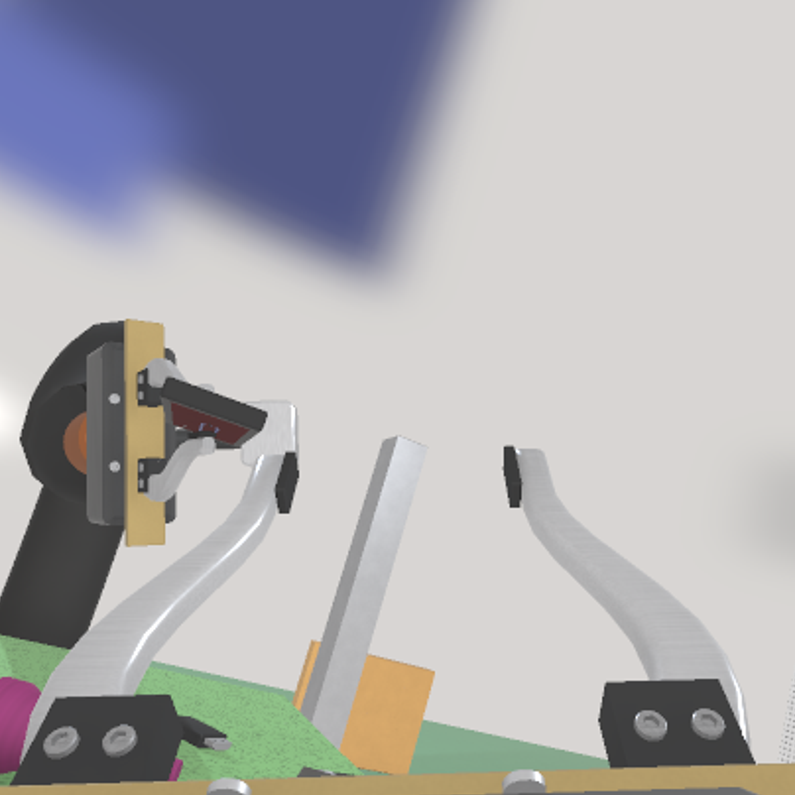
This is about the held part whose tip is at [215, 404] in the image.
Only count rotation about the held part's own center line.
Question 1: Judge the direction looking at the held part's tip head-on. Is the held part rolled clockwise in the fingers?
yes
